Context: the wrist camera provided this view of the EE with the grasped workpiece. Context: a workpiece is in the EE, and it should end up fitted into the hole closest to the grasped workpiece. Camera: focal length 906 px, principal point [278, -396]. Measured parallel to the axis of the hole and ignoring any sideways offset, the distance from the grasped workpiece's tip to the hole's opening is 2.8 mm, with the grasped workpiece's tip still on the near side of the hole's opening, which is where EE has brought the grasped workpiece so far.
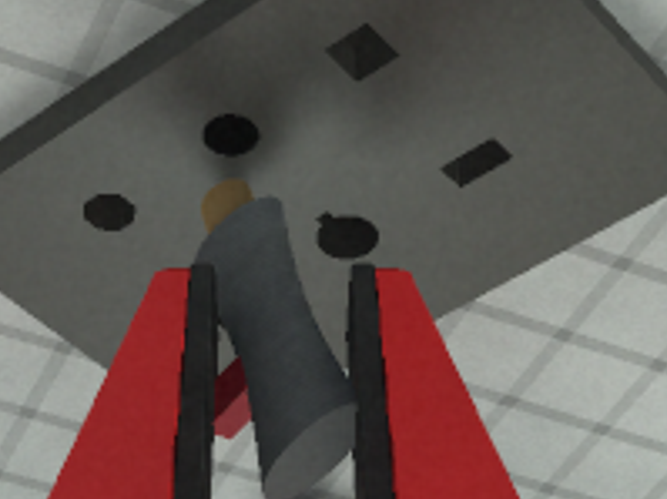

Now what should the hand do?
Swing the workpiece's tail end 22° left, pivoting on its tip. Move the workpiece 6.5 mm closer to the camera. Then guide it straight in.

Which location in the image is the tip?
[225, 198]

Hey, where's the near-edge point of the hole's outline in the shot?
[231, 115]

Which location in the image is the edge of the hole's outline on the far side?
[229, 156]

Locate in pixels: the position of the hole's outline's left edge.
[203, 134]

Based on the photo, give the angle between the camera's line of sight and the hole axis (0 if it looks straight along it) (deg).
50°

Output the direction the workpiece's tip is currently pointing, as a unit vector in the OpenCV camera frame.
[-0.37, -0.32, 0.87]

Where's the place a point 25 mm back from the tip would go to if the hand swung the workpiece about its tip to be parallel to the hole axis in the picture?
[209, 460]

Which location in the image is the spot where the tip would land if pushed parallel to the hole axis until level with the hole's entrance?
[226, 176]

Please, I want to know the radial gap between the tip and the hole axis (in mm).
6.5 mm
